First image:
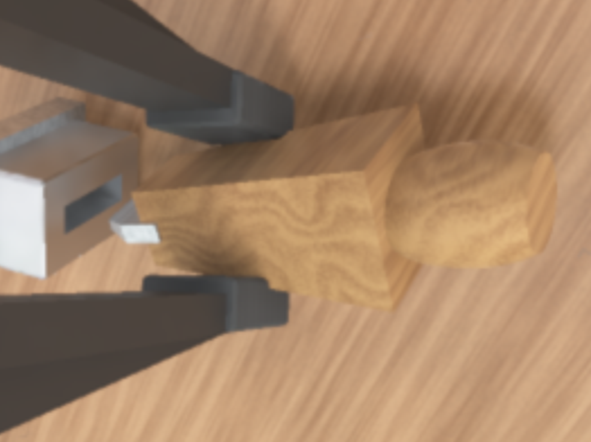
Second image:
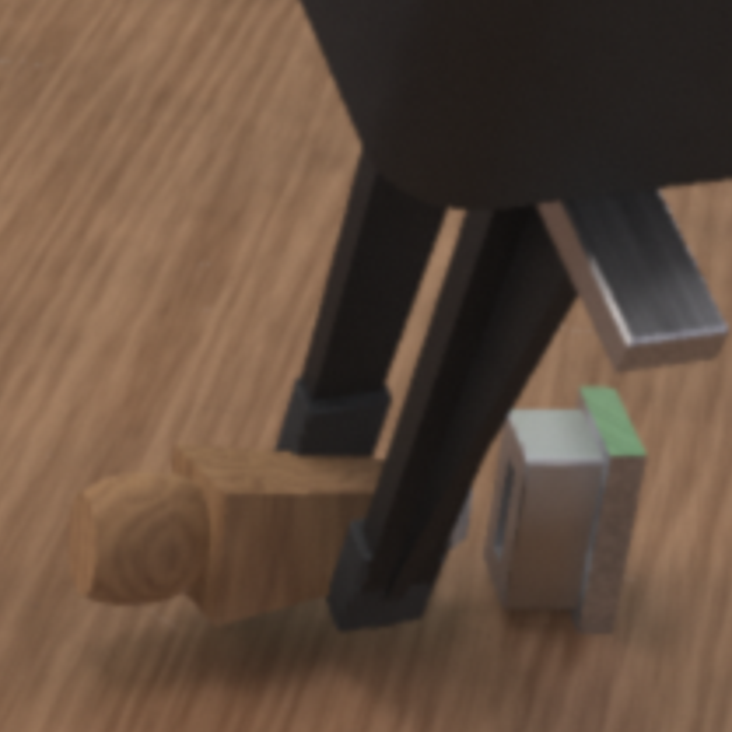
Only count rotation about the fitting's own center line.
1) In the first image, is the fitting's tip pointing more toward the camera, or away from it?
away

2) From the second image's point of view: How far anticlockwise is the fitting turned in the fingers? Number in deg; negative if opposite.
31
